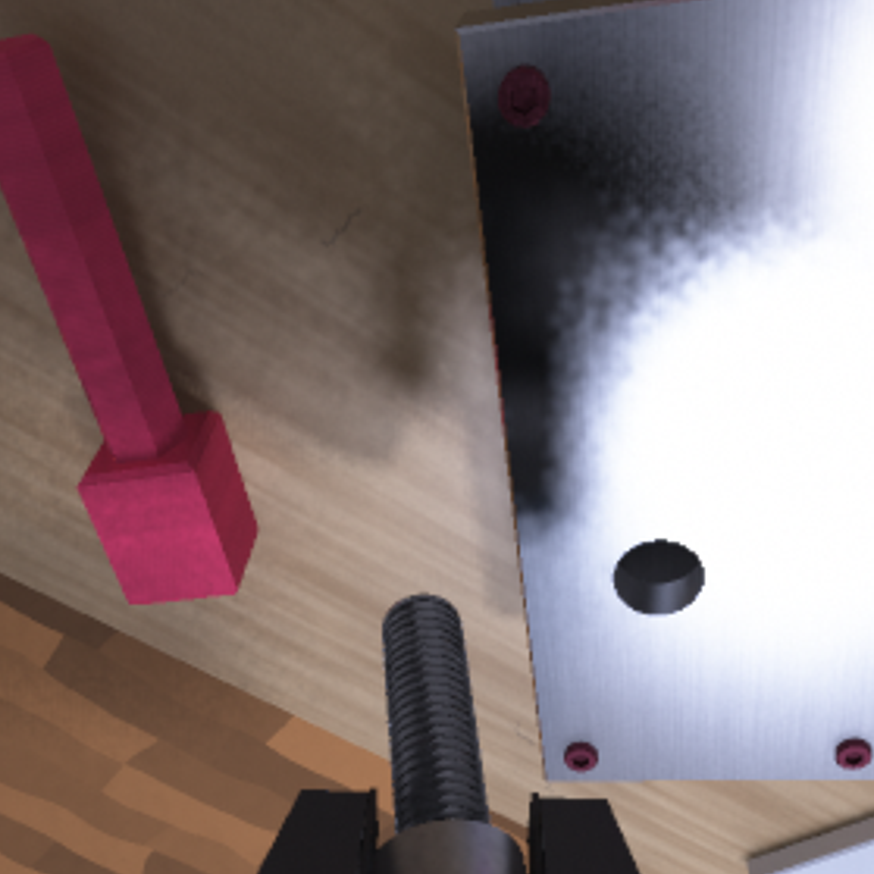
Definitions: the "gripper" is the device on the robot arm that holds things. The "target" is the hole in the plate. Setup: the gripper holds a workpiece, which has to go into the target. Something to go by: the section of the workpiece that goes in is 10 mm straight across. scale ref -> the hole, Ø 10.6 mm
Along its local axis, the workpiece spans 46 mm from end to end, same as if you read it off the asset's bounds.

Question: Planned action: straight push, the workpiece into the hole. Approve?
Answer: Not yet. Swing the workpiece's tail end 13 degrees left and 2 degrees to the near side, pivoting on its leading end. Shift the workpiece 27.2 mm right and 8.9 mm to the near side. Then push it straight in.
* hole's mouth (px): (658, 578)
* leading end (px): (421, 624)
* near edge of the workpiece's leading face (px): (423, 592)
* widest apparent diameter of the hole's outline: 93 px
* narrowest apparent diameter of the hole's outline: 76 px
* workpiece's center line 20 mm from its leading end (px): (433, 741)
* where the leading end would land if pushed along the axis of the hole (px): (425, 610)
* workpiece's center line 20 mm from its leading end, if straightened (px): (393, 733)
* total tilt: 13 degrees
